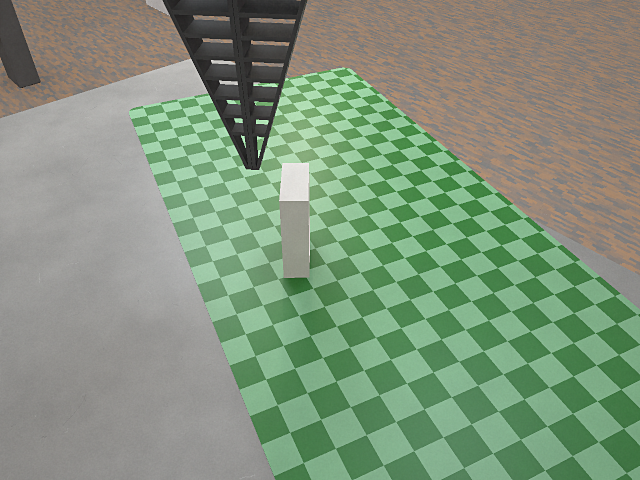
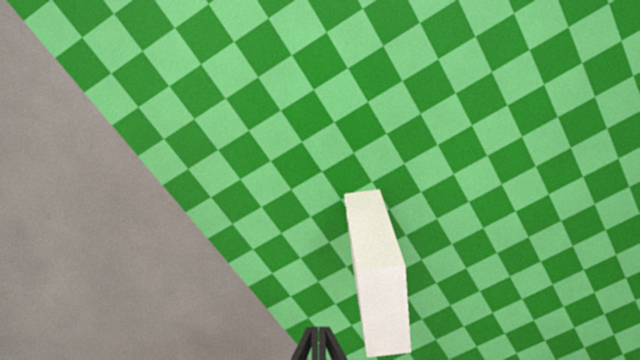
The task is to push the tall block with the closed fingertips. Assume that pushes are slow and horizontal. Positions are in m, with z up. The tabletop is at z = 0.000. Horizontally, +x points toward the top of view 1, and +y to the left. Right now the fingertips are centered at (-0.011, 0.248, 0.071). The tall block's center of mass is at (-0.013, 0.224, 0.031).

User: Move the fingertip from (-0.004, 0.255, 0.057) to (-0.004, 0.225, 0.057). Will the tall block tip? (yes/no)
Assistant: yes
